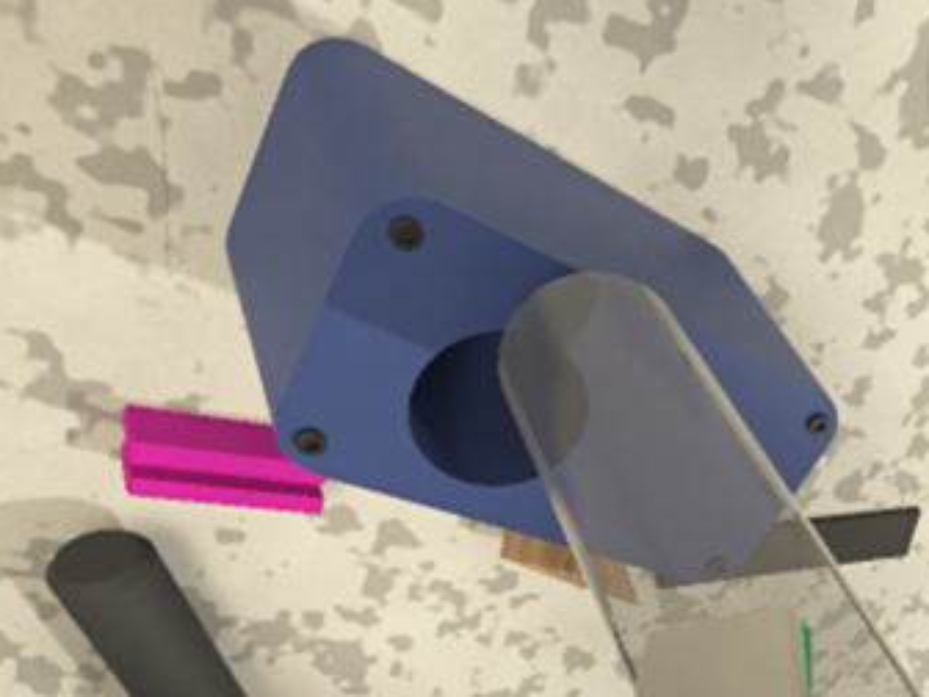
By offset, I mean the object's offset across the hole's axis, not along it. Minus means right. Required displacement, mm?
15.3 mm
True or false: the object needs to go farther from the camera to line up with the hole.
True
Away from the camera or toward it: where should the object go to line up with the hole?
Away from it
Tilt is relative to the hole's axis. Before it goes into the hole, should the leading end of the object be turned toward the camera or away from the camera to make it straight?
toward
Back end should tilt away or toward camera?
away
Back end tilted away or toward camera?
toward
